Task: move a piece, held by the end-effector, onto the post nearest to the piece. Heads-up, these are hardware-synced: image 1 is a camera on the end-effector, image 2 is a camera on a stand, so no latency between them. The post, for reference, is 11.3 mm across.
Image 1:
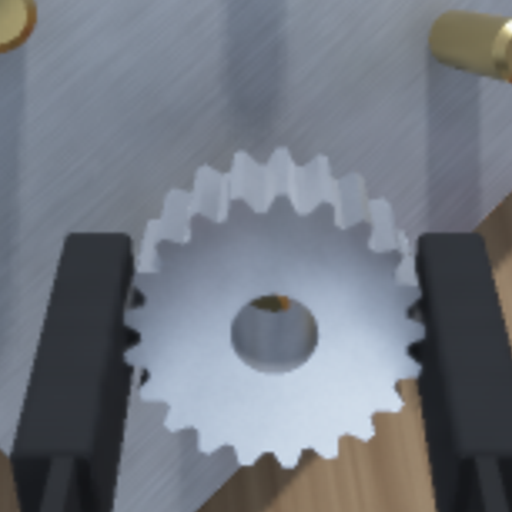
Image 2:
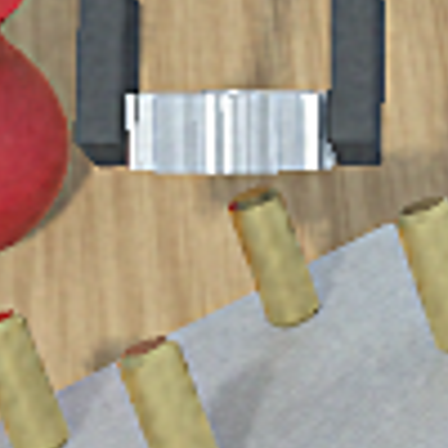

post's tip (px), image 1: (257, 315)
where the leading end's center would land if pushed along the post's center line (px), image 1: (259, 258)
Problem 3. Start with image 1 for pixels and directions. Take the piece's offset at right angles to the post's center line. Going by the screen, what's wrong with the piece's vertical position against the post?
It's high
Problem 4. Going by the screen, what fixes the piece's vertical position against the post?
Bring it lower
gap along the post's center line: 8.2 mm
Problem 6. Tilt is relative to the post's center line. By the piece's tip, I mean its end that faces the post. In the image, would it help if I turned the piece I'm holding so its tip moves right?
No
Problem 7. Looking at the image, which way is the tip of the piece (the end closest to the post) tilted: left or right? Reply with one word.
right
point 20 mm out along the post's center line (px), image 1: (297, 369)
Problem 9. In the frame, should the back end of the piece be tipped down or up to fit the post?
up
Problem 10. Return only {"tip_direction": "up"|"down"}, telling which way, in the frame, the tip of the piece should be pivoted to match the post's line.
{"tip_direction": "down"}
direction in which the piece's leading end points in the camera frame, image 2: [0.01, 0.98, 0.18]
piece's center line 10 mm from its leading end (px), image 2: (230, 115)
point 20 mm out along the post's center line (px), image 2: (218, 99)
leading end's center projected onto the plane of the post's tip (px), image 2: (245, 205)
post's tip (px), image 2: (251, 193)
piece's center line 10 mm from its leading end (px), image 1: (274, 315)
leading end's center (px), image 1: (274, 275)
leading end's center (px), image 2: (231, 167)
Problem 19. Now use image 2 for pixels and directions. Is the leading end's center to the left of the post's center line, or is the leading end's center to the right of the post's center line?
left
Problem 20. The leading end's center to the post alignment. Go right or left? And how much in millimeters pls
2.1 mm right
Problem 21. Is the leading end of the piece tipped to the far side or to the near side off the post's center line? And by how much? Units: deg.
9° to the near side
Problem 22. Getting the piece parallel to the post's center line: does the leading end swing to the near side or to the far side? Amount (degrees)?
9° to the far side
